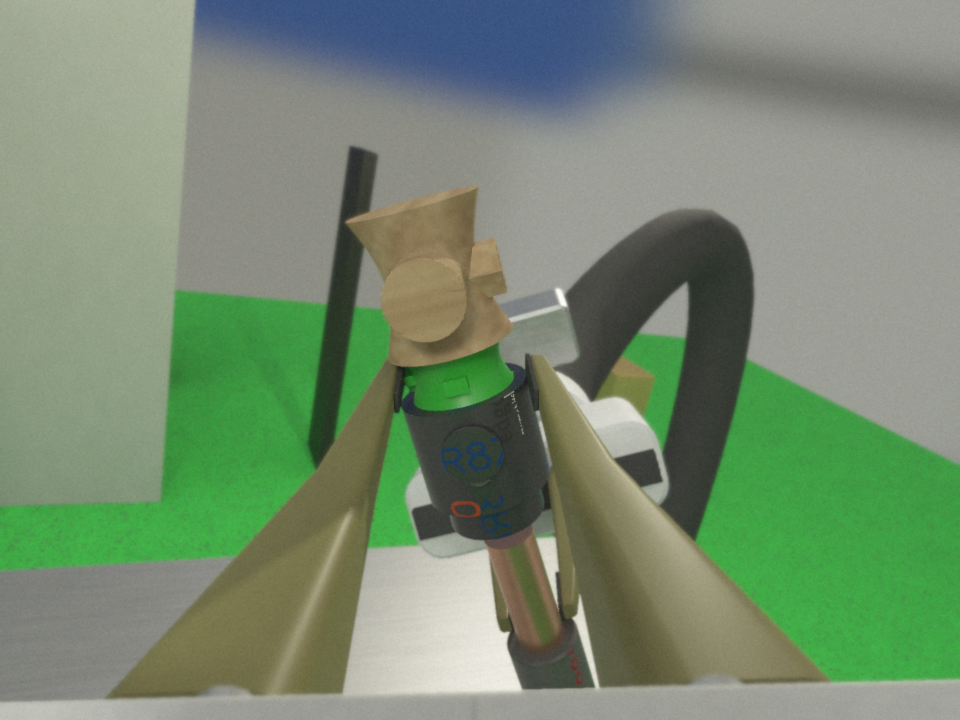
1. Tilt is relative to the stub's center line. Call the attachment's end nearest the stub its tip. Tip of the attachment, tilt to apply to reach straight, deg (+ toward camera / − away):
-2°
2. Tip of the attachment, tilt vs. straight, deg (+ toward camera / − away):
2°
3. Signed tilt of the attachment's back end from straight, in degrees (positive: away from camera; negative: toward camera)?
+2°
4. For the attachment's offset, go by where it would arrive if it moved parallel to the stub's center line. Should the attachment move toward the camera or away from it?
away
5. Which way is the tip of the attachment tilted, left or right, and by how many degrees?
Left, 2 degrees
